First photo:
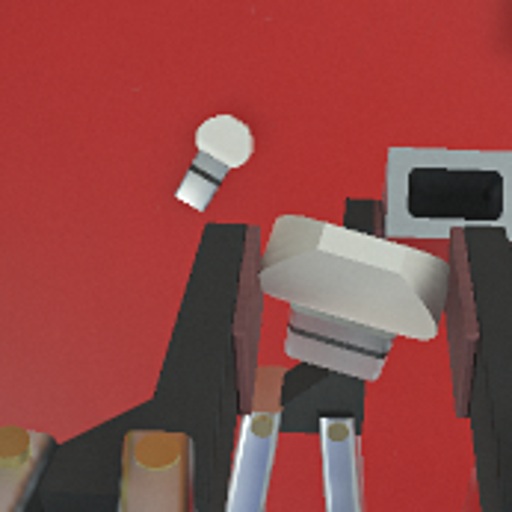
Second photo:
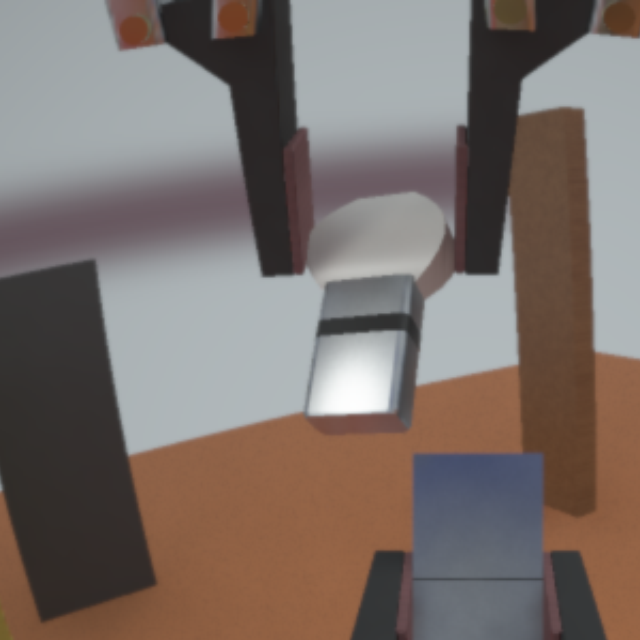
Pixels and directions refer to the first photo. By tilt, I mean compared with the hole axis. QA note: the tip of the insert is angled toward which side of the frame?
Left

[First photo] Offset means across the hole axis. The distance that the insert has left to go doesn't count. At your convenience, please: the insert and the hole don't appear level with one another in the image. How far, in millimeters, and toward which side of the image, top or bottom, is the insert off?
Toward the bottom, 25.6 mm

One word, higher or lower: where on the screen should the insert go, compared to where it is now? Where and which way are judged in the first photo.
higher

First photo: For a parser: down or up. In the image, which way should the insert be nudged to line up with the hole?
up

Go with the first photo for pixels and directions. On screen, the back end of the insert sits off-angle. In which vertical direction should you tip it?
Down

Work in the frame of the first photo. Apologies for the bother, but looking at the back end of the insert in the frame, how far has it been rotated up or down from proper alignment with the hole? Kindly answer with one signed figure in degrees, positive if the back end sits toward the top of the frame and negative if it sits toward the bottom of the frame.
+12°

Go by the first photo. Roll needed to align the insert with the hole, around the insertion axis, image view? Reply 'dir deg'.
ccw 14

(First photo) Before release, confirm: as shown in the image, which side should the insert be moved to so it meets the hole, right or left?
Right

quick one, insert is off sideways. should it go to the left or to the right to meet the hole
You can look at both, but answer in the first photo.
to the right

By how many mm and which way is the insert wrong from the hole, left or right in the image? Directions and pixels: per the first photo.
19.7 mm left

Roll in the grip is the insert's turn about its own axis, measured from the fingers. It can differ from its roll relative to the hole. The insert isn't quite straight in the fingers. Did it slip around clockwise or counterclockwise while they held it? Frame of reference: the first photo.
It slipped around clockwise, 16 degrees.

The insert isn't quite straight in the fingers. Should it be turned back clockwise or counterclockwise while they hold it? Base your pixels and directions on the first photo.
It should be turned back counterclockwise, 16 degrees.

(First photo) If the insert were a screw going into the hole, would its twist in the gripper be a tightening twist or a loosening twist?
It would be a tightening twist of 16 degrees.
